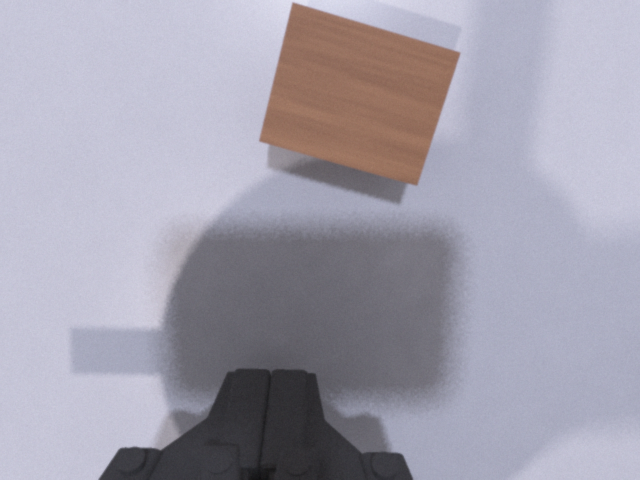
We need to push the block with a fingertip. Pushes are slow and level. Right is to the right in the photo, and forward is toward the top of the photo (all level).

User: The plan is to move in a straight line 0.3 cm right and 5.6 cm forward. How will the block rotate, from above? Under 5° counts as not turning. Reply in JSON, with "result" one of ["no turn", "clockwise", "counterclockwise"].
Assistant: {"result": "clockwise"}

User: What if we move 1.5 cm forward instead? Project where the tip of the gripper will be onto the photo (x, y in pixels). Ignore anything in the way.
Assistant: [270, 328]

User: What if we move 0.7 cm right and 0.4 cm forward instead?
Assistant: [304, 374]
